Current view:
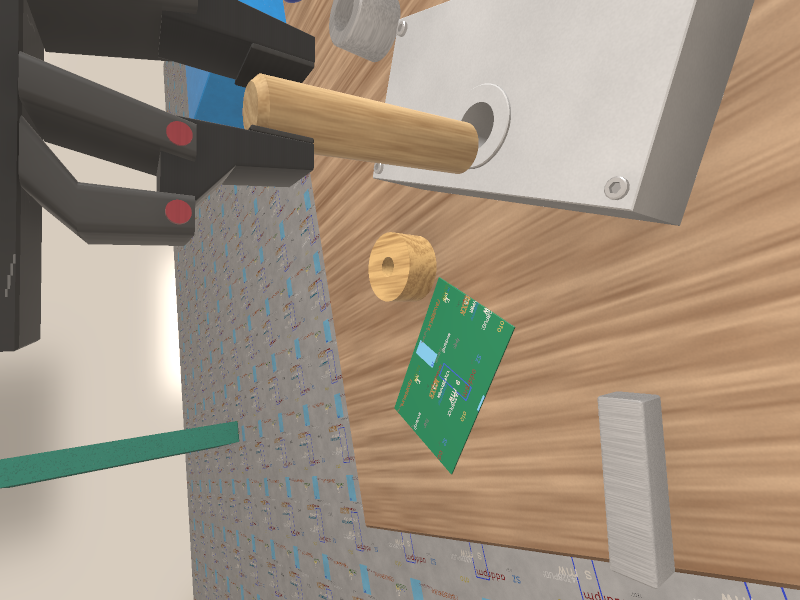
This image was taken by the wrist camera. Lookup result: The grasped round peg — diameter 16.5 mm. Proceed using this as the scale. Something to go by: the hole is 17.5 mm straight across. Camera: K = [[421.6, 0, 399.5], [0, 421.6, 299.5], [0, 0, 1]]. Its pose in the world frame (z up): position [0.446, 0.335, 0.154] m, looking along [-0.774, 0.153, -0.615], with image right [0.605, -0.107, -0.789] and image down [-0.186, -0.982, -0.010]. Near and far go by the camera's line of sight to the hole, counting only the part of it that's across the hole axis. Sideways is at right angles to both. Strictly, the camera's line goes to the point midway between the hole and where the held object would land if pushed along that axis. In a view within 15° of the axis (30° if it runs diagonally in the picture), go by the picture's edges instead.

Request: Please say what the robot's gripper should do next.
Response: Tilt the grasped round peg's tail end 5.3° toward the top of the picture, pivoting on its leading end. Shift the grasped round peg 8 mm toward the top of the picture and 14 mm to the far side. Then guide it straight in.
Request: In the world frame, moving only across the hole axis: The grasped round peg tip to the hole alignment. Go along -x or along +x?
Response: -x
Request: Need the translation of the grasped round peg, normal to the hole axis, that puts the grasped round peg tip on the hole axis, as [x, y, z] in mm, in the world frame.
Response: [-5.3, 15.2, 0.0]
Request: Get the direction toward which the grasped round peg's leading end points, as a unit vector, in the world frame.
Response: [0.06, 0.07, -1.00]
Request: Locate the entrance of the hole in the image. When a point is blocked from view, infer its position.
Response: (475, 126)
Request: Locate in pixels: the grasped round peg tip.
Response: (464, 149)
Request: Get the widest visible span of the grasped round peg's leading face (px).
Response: 39 px
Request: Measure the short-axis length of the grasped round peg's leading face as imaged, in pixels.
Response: 25 px
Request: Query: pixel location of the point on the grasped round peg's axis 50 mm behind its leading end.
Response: (330, 124)
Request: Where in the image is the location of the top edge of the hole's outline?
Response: (484, 102)
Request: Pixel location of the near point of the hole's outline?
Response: (491, 131)
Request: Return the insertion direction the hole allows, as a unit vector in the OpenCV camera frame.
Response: [0.79, 0.01, 0.61]
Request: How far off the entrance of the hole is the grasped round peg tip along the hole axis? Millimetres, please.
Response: 14 mm
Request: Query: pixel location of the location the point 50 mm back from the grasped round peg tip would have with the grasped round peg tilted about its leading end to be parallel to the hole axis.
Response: (333, 105)
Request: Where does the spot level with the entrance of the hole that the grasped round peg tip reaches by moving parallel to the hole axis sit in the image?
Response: (492, 158)
